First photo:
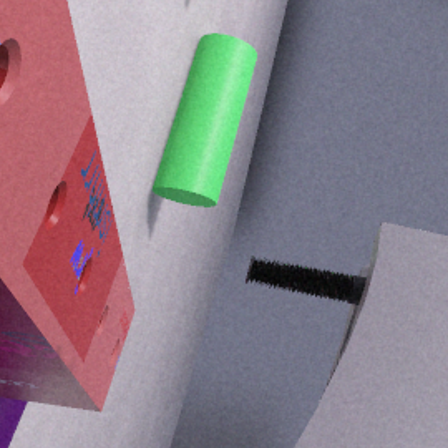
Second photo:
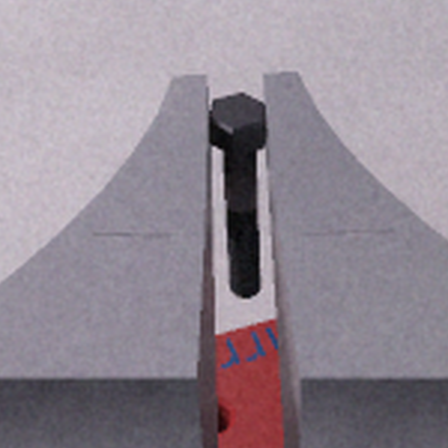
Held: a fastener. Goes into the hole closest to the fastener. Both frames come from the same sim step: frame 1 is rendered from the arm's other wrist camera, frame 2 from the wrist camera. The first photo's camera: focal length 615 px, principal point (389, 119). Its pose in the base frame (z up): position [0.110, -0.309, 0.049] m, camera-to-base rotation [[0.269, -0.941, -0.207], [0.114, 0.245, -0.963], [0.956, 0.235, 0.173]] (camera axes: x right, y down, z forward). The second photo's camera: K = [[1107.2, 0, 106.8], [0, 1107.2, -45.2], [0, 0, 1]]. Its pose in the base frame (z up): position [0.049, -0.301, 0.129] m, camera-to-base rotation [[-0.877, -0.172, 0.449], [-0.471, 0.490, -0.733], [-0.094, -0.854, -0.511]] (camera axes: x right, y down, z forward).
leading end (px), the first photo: (248, 269)
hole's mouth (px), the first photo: (56, 205)
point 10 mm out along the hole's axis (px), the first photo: (166, 227)
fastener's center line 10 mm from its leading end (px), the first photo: (343, 287)
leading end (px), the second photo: (245, 287)
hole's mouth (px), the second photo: (213, 415)
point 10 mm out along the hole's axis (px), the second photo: (208, 348)
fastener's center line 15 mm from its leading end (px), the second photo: (239, 163)
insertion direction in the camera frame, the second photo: [0.09, 0.85, 0.51]
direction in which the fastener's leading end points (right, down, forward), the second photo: [0.09, 0.85, 0.51]
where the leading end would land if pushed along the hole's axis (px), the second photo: (250, 415)
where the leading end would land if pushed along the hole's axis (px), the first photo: (57, 232)

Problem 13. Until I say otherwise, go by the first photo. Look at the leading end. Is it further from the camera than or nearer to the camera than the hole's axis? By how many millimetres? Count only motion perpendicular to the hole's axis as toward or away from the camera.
2.9 mm further

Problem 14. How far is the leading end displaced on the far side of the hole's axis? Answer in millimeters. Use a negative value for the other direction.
2.9

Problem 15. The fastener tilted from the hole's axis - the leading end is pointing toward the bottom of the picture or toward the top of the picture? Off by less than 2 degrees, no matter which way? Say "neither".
neither

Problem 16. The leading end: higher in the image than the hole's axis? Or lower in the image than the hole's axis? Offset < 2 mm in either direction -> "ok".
lower

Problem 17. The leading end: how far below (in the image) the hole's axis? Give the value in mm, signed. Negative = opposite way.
2.4
